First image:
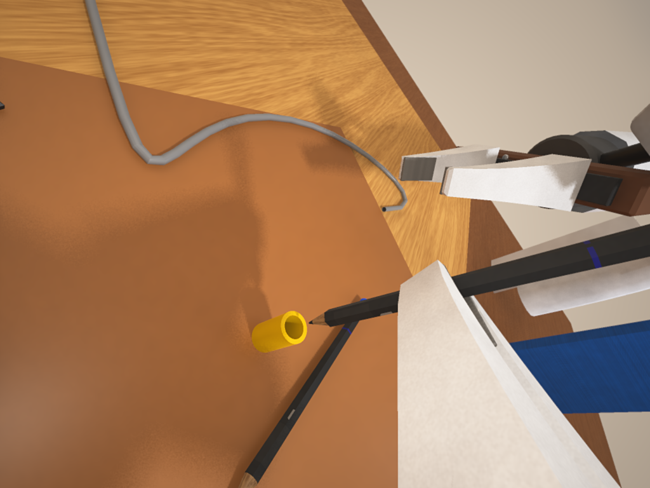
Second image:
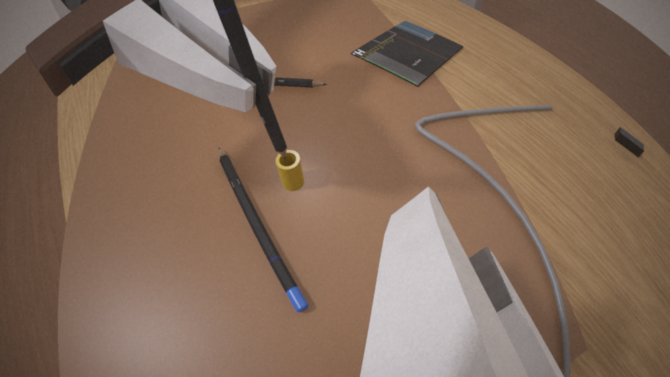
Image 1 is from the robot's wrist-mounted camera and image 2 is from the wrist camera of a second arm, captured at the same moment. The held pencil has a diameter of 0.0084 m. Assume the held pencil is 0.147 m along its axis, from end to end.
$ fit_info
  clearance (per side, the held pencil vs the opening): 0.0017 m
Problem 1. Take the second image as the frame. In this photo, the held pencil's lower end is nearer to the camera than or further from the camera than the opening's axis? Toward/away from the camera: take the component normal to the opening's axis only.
Nearer
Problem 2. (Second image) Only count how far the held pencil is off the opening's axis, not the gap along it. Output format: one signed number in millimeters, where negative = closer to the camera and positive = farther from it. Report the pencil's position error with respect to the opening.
-4.1
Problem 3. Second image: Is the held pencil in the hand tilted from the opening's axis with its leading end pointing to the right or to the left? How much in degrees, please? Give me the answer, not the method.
Right, 5°
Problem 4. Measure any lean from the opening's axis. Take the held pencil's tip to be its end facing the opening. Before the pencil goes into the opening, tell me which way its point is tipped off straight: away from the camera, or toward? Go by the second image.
Away
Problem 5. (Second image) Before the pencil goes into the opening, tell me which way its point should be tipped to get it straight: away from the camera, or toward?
Toward
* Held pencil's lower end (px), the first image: x=309, y=323
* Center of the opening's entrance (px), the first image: x=294, y=327
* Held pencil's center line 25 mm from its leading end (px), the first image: x=349, y=313
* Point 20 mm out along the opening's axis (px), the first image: x=321, y=317
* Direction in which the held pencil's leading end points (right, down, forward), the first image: [-0.75, 0.33, 0.57]
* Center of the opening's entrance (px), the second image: x=287, y=159
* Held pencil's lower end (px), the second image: x=285, y=158
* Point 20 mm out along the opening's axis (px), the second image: x=282, y=139
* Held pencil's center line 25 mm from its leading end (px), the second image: x=276, y=135
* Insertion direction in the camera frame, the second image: [0.02, 0.52, 0.86]
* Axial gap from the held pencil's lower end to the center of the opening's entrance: 6.6 mm
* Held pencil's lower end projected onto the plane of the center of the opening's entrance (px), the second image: x=287, y=164
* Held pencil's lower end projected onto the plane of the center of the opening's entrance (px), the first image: x=300, y=325
